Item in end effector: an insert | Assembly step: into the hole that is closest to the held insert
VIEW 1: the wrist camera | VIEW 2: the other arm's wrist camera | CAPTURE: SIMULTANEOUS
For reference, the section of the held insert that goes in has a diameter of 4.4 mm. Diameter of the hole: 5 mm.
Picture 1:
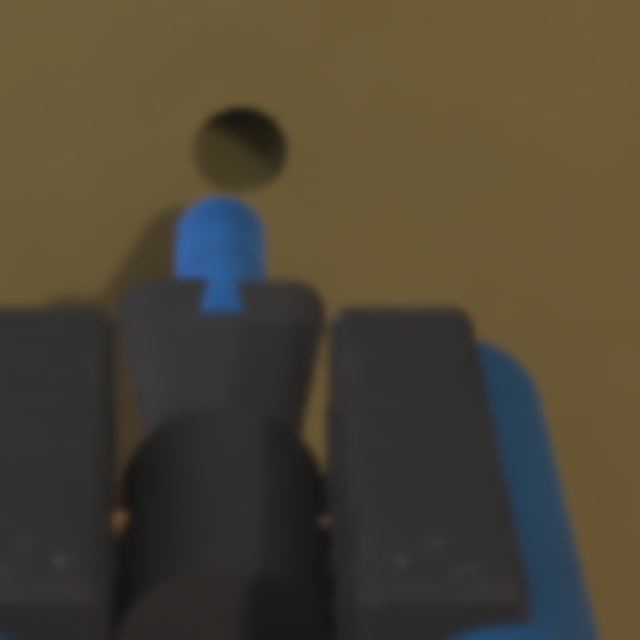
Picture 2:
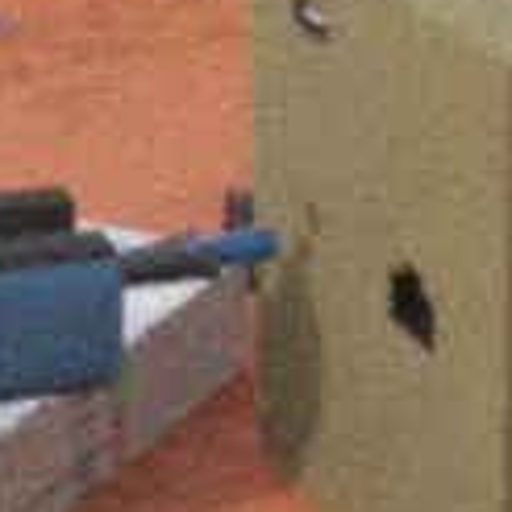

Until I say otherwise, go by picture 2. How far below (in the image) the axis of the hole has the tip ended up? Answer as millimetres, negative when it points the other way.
+1
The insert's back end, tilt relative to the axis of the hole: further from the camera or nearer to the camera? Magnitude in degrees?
0°
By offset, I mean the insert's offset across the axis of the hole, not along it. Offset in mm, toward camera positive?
-2 mm
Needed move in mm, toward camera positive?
2 mm
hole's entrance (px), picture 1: x=240, y=150
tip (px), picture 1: x=220, y=233
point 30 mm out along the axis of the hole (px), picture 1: x=251, y=443
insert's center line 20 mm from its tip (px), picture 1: x=222, y=432
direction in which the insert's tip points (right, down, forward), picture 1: [0.01, -0.50, 0.86]
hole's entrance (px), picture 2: x=313, y=221
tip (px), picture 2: x=272, y=241
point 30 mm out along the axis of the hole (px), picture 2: x=90, y=265
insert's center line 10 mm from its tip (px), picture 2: x=199, y=255
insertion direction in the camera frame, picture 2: [0.90, -0.15, 0.41]
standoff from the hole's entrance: 5 mm
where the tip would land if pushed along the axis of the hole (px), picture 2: x=310, y=233
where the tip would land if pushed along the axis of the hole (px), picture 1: x=219, y=187
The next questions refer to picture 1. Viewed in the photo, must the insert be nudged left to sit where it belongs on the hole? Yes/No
No
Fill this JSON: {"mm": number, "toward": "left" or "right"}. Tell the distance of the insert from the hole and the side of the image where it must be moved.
{"mm": 1, "toward": "right"}
